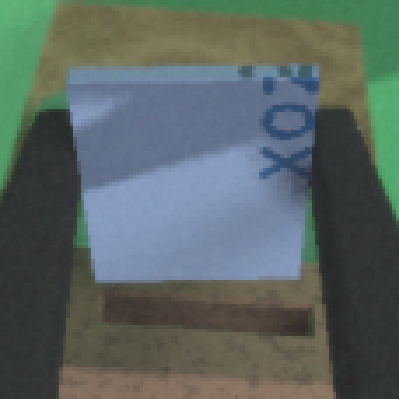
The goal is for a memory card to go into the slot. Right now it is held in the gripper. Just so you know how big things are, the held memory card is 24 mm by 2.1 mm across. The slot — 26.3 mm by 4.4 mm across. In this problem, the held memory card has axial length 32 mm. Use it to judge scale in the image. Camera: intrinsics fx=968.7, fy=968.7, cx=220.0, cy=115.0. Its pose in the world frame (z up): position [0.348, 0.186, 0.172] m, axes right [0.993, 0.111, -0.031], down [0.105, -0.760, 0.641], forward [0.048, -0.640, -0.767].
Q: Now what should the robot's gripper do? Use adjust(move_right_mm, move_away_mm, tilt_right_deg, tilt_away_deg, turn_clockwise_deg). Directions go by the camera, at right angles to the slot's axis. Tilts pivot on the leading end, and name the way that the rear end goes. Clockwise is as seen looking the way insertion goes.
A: adjust(1.5, 1.6, 4, 4, 3)
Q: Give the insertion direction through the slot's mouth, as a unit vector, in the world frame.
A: [0.04, -1.00, 0.00]
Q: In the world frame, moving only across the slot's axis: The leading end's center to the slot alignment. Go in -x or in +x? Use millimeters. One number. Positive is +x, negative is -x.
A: +1.5
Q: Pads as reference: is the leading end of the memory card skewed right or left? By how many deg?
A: 1 degree right
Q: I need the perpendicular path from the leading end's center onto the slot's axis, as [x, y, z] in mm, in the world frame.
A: [1.5, 0.1, -1.5]
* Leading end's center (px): (197, 274)
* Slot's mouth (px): (205, 312)
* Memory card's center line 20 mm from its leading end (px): (194, 158)
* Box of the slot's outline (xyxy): [99, 291, 310, 334]
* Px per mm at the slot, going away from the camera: 6.3
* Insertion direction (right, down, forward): [-0.07, 0.76, 0.64]
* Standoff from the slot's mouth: 9.0 mm
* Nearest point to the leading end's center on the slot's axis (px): (210, 265)
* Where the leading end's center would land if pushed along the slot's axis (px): (193, 321)
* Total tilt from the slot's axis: 6 degrees
